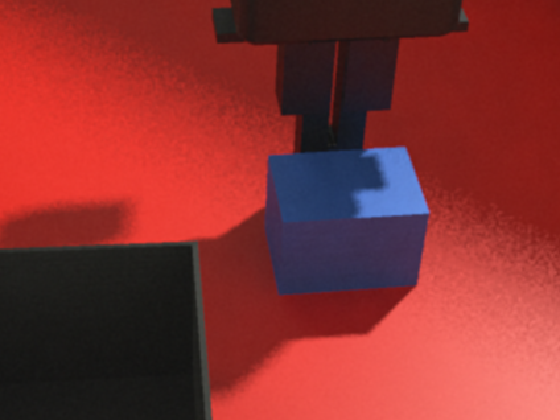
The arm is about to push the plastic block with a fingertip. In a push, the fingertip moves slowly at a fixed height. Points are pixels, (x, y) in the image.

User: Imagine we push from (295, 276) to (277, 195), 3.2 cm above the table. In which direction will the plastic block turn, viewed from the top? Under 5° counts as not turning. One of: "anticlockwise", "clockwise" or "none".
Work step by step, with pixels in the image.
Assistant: In the image, it goes mostly up.
The center of mass is at (342, 220). Projected to the push's height, it's at (344, 206).
The push's line passes left of the center of mass.
Pushing up, left of the center of mass, turns it clockwise.
Answer: clockwise
